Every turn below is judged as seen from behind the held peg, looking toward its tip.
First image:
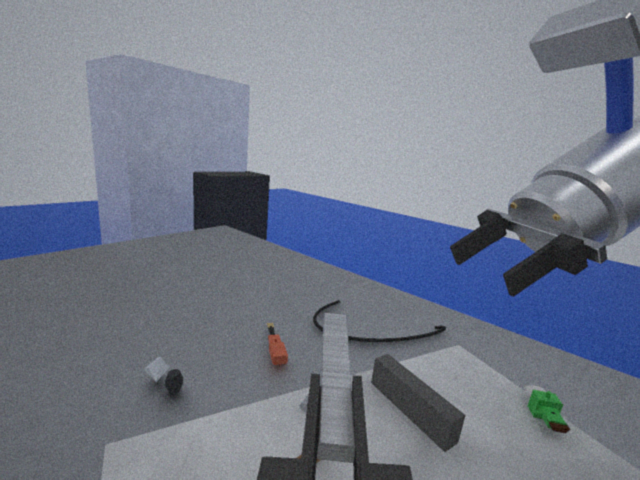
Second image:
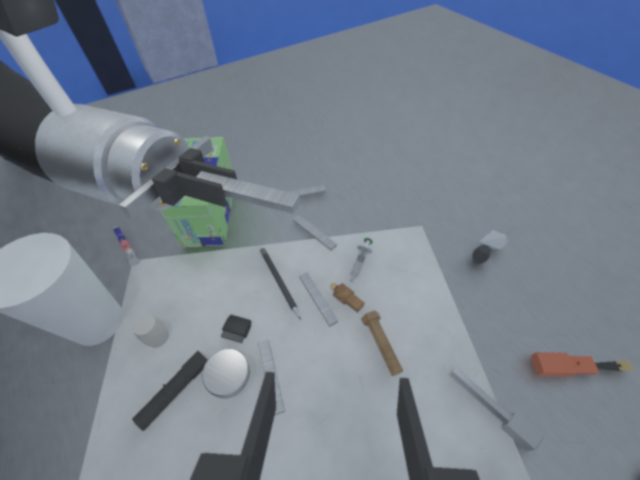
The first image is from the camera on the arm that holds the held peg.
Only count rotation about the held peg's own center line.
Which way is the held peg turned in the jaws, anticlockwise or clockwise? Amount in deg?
5° clockwise
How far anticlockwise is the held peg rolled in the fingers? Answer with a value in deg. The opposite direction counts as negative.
-5
